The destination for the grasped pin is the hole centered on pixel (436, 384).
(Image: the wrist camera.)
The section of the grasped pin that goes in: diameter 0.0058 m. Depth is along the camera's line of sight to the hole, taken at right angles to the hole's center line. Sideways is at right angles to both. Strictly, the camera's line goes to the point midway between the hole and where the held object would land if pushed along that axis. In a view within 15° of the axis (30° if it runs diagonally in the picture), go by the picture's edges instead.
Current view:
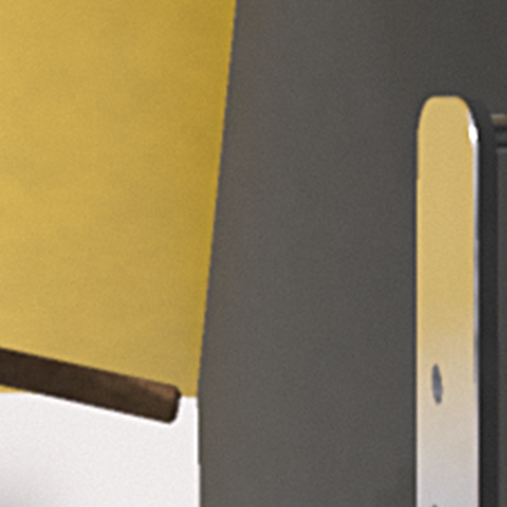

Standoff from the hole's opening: 42.8 mm
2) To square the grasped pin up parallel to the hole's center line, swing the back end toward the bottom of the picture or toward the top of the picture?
Down
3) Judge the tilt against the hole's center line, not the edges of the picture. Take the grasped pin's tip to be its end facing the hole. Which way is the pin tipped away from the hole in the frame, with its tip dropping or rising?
dropping
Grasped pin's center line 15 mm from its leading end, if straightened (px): (82, 404)
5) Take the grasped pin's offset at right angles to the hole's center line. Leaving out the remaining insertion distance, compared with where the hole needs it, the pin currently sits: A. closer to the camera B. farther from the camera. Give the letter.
A
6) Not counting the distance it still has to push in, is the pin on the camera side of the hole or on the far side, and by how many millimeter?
On the camera side, 7.9 mm.
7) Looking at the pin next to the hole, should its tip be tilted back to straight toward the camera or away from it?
Its tip should be tilted back away from the camera.
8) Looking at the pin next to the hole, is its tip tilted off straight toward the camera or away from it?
Its tip is tilted off toward the camera.
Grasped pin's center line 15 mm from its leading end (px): (86, 385)
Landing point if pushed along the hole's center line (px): (453, 412)
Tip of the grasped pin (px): (178, 406)
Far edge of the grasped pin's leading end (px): (180, 406)
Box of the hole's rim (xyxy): [431, 363, 442, 405]
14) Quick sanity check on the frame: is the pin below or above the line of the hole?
Below
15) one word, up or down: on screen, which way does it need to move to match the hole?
up
